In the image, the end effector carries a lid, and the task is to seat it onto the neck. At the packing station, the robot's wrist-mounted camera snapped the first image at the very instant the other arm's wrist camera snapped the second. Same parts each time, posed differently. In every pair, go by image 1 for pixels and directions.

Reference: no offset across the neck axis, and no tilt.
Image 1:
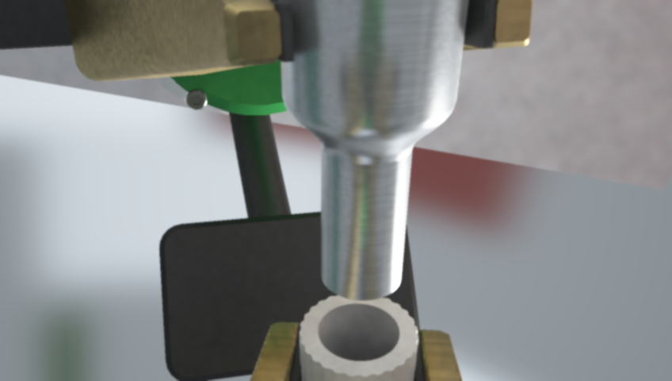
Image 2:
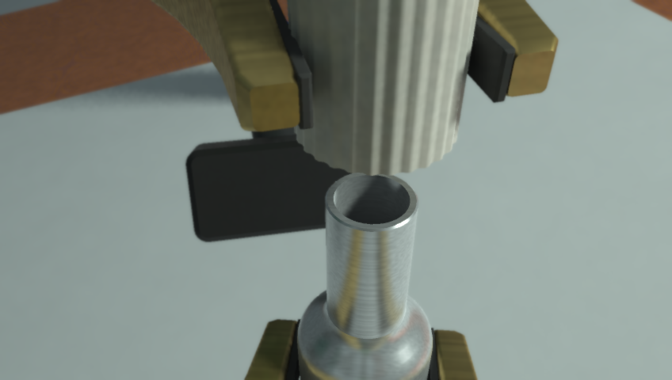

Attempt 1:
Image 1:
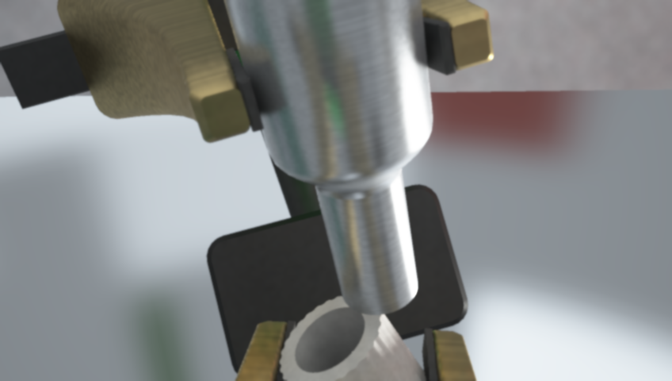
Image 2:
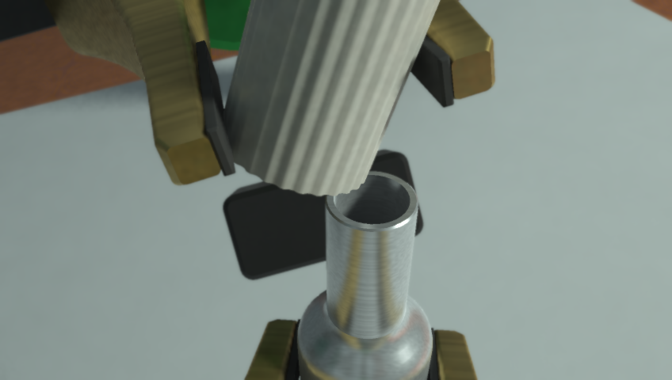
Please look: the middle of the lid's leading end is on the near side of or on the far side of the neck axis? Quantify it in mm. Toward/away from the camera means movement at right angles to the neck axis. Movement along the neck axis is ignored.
1.6 mm to the near side
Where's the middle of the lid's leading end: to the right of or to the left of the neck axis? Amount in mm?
8.4 mm left

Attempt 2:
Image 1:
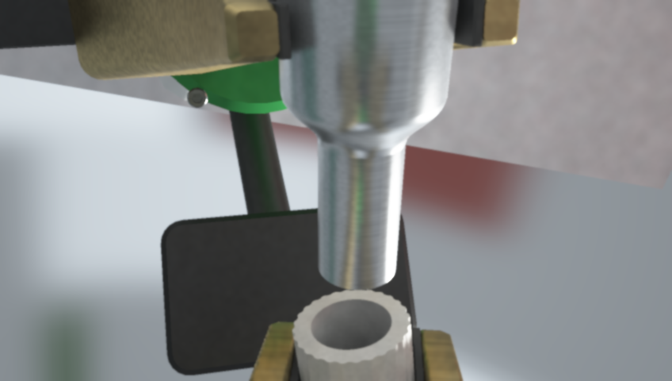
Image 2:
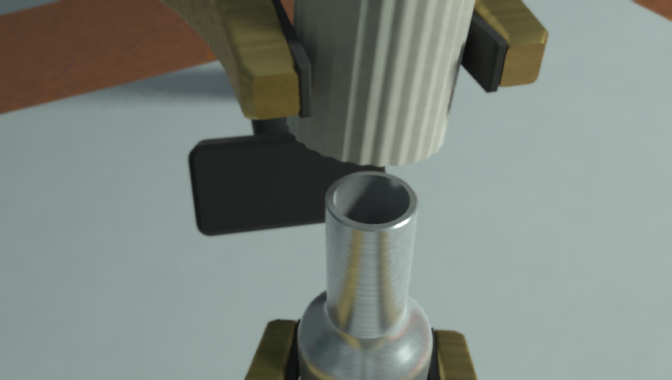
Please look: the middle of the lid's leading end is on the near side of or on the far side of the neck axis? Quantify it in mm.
1.9 mm to the near side
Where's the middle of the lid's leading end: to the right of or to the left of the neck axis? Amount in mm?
0.5 mm left

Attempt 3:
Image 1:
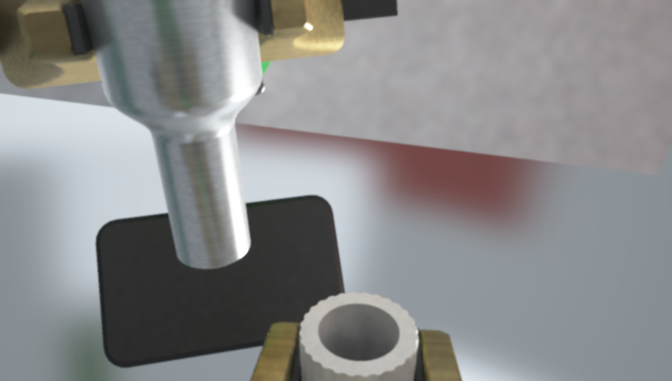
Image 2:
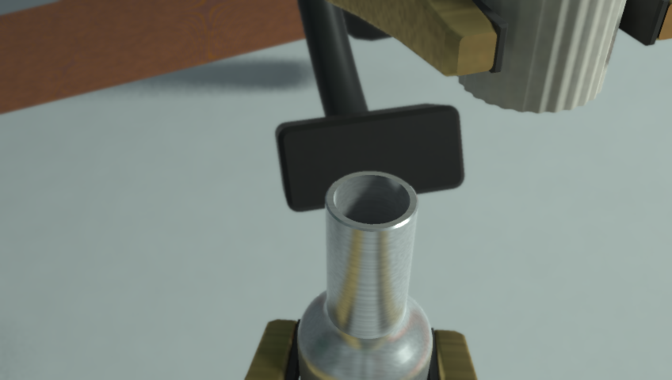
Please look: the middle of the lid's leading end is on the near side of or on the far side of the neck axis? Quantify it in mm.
11.0 mm to the near side
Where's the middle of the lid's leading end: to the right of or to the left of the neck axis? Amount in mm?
19.1 mm right

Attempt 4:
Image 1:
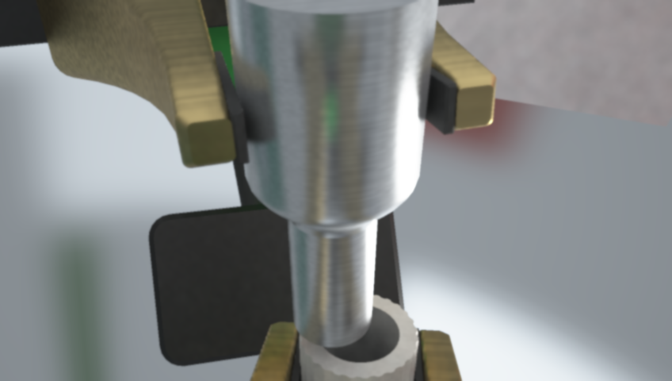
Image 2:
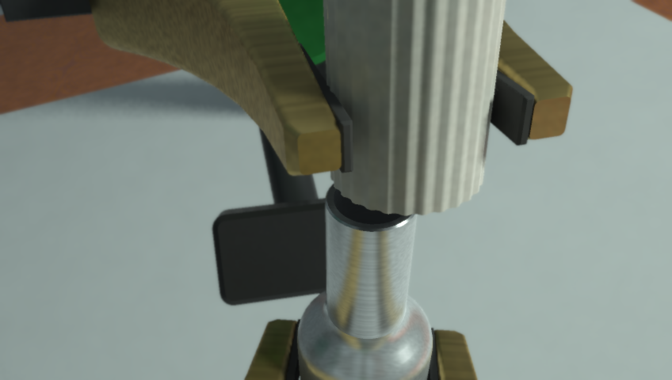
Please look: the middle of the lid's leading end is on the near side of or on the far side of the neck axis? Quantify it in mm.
0.3 mm to the far side
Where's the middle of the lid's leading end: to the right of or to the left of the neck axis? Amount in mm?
3.7 mm right

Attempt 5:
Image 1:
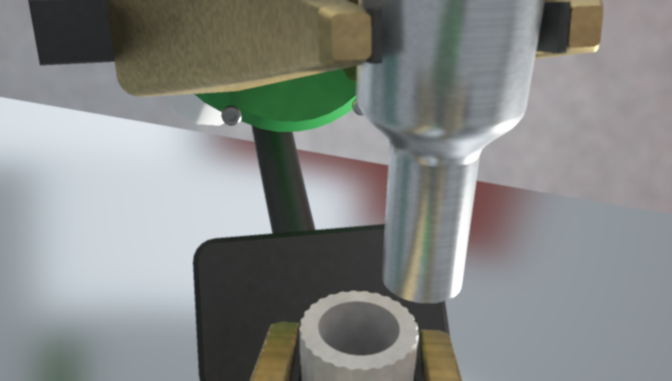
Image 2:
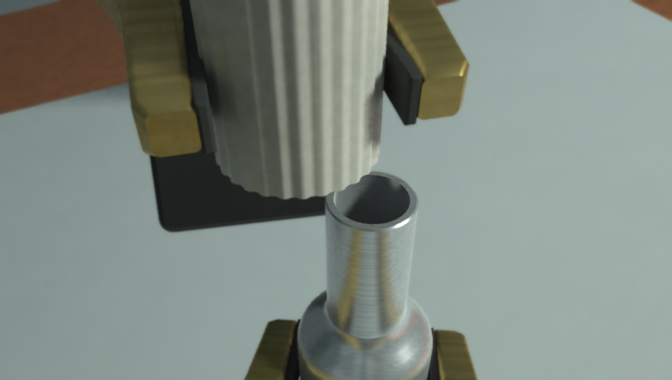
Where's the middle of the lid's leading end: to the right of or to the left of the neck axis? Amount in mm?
8.0 mm left
